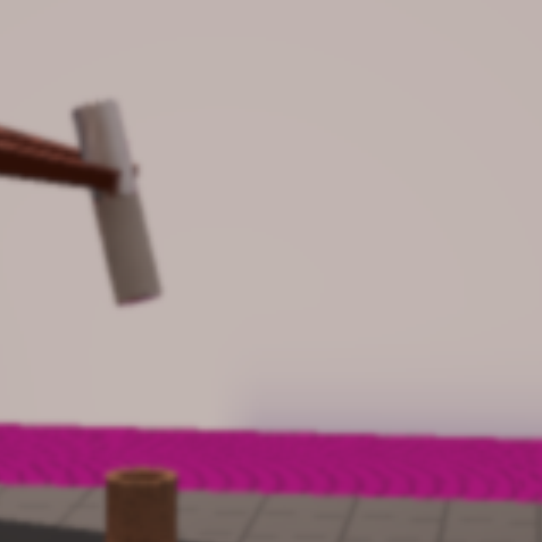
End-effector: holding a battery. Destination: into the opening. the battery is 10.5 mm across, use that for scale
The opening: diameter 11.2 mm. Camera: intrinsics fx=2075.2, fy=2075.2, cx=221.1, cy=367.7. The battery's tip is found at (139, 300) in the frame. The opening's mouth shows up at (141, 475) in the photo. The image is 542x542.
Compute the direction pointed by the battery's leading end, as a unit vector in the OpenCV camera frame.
[0.23, 0.97, -0.06]
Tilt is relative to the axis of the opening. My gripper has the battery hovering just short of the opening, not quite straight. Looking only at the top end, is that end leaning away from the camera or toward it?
Away from the camera.
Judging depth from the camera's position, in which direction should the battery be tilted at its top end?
Toward the camera's position
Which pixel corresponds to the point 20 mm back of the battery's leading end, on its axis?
(118, 211)
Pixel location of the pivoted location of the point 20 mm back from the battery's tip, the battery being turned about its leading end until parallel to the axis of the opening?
(138, 209)
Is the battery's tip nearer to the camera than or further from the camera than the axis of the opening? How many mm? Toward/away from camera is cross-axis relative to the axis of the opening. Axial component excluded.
Can't tell exactly from this view: probably between 9.0 mm nearer and 6.0 mm further. A closer look or another angle would help.
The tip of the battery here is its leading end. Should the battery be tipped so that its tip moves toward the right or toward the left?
Its tip should move toward the left.
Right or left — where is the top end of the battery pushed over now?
It is pushed over to the left.
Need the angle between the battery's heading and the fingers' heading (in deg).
64
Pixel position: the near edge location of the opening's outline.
(141, 480)
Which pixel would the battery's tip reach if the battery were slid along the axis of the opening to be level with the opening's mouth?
(140, 475)
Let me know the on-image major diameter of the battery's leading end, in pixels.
46
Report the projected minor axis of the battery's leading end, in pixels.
5
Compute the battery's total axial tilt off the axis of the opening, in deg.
18
